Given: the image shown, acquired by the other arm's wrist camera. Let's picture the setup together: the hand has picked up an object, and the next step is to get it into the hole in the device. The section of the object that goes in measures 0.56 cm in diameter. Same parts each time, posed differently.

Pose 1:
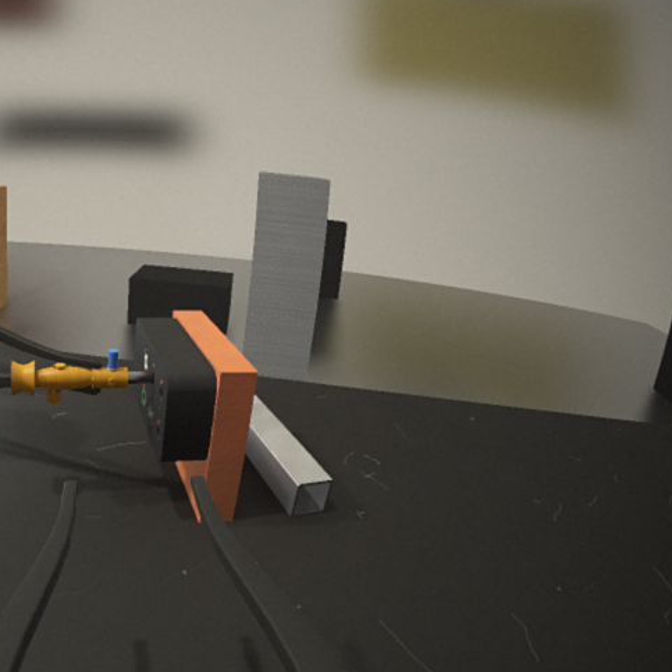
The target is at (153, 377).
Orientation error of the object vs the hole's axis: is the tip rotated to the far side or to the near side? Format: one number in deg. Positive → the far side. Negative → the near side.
0
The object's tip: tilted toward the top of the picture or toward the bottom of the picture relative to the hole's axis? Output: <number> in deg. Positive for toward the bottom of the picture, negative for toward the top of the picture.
0
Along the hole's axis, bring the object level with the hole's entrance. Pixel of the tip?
(153, 377)

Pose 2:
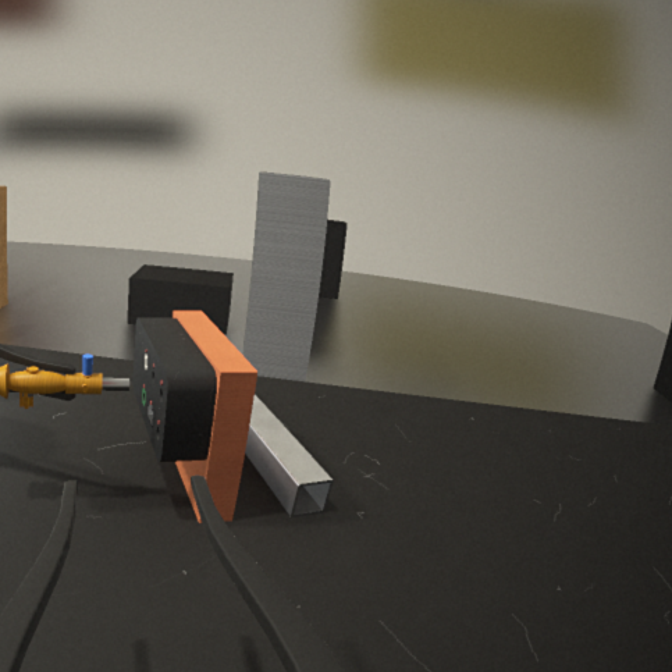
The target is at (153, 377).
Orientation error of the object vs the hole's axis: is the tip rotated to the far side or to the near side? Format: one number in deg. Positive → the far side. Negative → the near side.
-2
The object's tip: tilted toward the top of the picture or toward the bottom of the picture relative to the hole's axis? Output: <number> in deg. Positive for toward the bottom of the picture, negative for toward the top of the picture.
2
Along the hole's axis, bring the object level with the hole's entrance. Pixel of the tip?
(156, 384)

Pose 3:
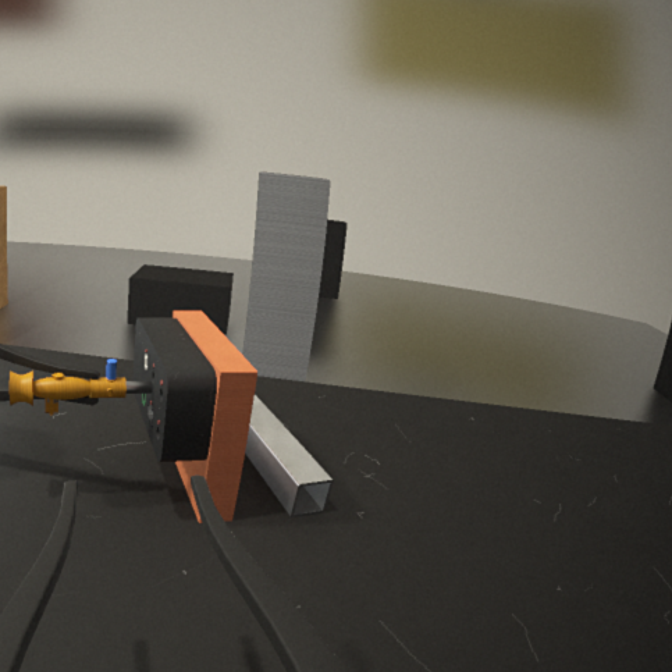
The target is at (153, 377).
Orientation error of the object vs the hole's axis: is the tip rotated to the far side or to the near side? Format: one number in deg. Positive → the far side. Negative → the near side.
0
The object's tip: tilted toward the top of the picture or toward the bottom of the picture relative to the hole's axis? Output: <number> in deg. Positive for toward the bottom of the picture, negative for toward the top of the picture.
0
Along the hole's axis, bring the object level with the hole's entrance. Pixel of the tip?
(153, 387)

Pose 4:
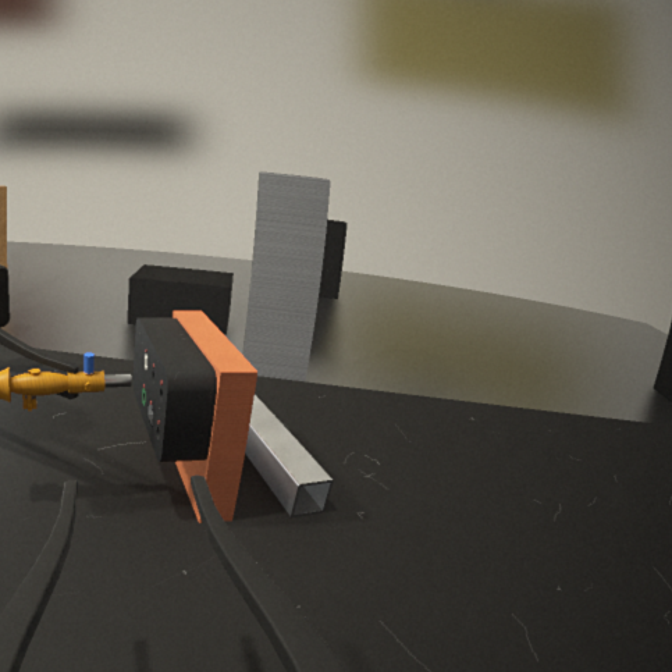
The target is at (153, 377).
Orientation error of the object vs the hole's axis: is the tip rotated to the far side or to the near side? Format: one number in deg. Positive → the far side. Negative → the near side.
1
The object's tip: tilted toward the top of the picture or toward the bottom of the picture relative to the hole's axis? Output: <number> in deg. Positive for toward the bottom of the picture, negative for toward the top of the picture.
-2
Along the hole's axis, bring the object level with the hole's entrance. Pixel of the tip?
(155, 379)

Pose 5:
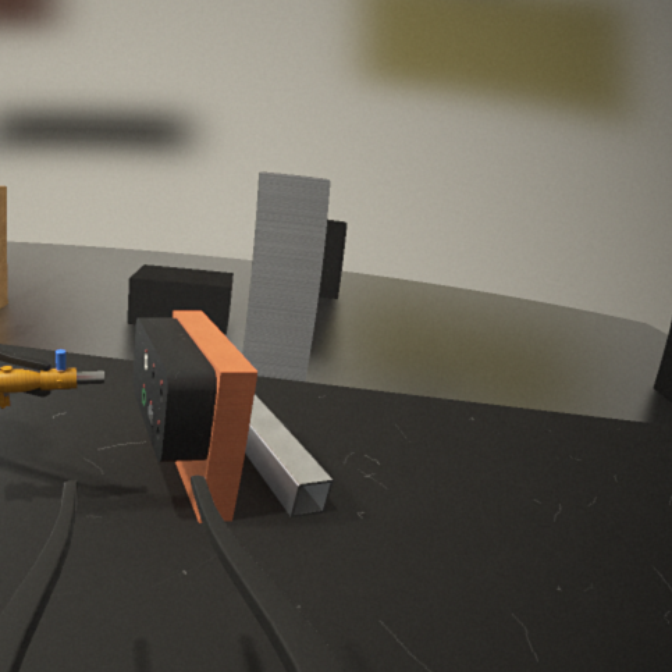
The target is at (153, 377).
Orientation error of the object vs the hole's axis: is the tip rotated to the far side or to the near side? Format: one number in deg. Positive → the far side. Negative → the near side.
-1
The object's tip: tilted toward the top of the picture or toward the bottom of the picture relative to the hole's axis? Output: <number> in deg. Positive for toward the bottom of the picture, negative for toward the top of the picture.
-2
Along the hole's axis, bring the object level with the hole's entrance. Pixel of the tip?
(155, 376)

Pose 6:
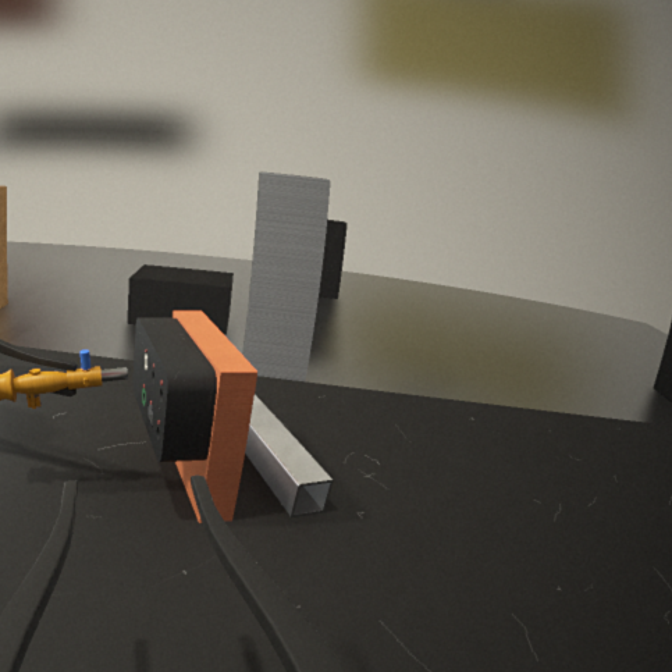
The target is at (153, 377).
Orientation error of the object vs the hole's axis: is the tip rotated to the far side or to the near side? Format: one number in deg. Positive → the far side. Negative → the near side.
-5
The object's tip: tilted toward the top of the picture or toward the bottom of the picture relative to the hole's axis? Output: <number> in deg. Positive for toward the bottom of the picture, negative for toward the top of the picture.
-6
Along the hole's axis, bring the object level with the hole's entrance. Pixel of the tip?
(150, 372)
